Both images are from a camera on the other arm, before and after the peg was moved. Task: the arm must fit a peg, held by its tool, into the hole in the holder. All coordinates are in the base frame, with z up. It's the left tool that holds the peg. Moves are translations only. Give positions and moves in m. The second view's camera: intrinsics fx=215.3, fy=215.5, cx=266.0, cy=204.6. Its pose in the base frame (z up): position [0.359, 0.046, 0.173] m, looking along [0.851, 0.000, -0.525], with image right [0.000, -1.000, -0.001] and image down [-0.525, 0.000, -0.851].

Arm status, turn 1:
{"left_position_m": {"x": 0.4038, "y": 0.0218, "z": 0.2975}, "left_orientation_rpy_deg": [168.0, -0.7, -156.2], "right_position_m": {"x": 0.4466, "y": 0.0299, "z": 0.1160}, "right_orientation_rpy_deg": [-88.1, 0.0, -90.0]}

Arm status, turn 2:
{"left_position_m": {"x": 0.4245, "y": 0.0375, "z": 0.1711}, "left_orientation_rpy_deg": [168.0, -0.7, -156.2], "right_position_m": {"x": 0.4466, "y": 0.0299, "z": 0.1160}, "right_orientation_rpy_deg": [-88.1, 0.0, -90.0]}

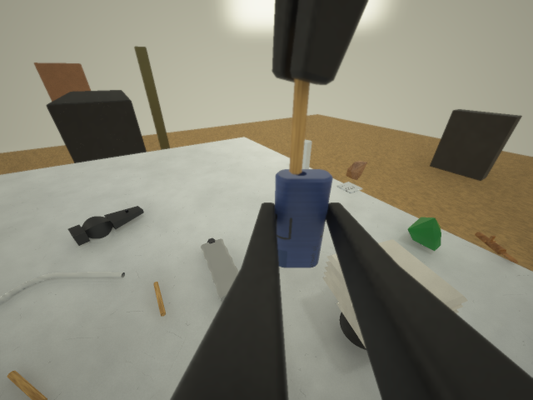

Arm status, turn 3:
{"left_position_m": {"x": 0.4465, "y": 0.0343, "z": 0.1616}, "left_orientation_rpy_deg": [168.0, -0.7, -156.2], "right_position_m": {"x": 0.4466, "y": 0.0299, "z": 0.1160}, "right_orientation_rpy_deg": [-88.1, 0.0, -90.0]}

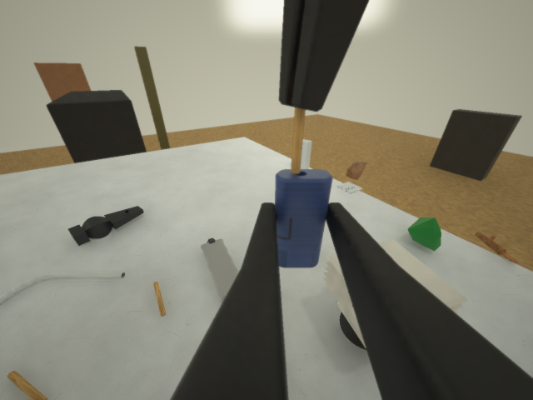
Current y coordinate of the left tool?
0.0343

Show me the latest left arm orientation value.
[168.0, -0.7, -156.2]
